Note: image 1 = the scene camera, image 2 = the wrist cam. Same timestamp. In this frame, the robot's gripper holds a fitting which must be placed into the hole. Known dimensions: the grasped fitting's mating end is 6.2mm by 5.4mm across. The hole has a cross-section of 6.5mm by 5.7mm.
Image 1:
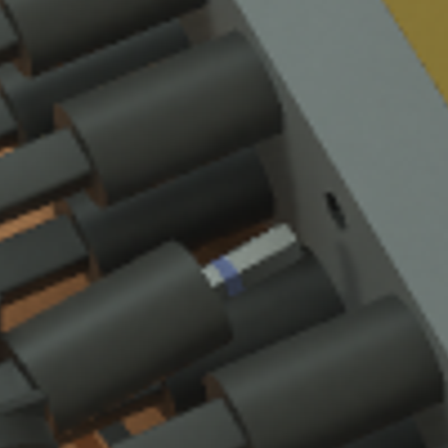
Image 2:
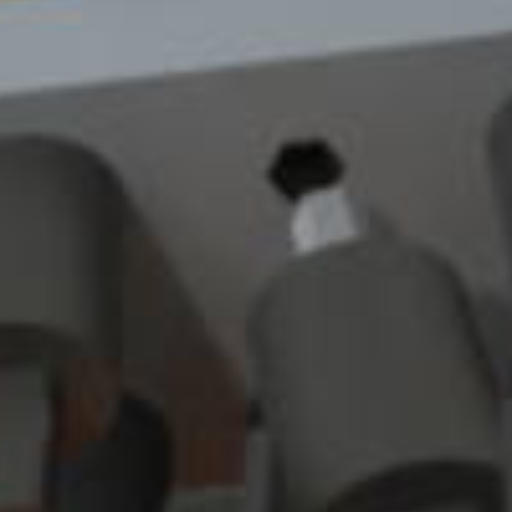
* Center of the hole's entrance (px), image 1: (335, 211)
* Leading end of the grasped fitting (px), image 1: (291, 241)
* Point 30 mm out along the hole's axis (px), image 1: (151, 291)
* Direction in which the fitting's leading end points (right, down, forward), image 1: [0.86, -0.42, 0.28]
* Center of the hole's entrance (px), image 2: (306, 172)
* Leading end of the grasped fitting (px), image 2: (328, 216)
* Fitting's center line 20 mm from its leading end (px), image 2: (364, 345)
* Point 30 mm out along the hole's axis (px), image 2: (321, 364)
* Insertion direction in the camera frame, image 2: [-0.07, -0.55, 0.83]
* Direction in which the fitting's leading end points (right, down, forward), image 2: [-0.17, -0.54, 0.82]
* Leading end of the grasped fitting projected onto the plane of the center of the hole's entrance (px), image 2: (323, 169)
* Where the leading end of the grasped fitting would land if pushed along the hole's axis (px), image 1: (340, 219)
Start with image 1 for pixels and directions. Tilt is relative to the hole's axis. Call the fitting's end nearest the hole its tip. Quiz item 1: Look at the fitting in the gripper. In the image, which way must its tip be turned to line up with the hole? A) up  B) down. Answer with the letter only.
B
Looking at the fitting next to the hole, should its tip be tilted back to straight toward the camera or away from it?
Its tip should be tilted back toward the camera.
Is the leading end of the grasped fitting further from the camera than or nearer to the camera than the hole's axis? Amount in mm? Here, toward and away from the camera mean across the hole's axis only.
0.7 mm nearer
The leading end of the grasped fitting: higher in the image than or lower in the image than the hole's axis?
Lower
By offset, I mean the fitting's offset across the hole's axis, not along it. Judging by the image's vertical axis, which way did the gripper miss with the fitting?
Down
